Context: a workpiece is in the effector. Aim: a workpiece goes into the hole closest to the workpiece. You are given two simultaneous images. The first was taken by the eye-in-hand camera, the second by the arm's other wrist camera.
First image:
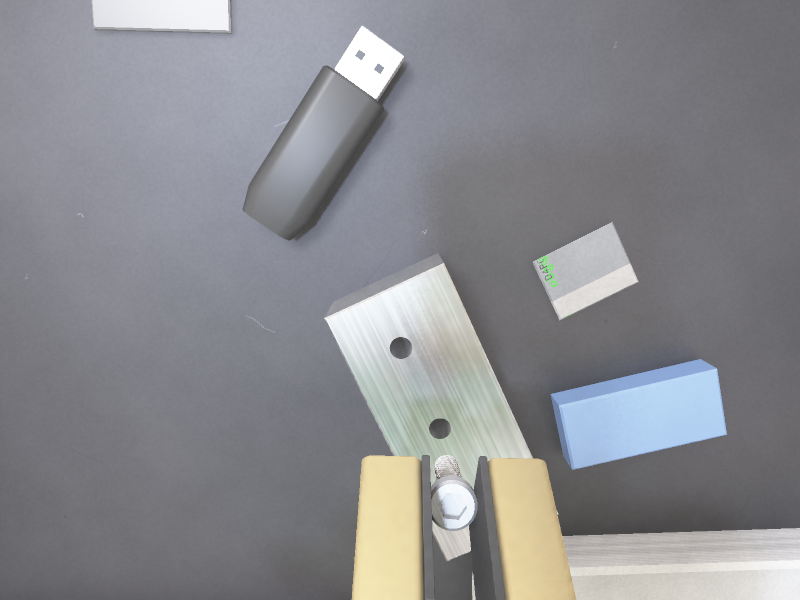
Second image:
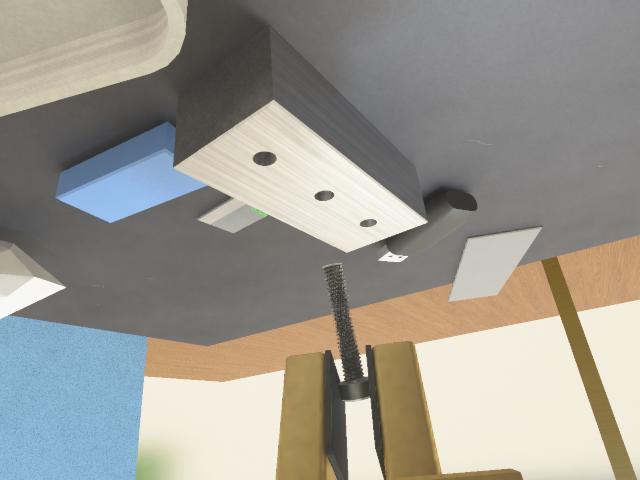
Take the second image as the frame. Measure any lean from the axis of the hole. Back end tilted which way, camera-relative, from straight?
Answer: Away from the camera.

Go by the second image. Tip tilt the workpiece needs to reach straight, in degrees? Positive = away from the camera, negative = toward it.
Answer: +15°

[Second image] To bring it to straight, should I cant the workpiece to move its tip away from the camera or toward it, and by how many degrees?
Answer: Tip away from the camera, 15°

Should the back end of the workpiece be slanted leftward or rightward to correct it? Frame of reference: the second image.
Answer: It should be slanted leftward.
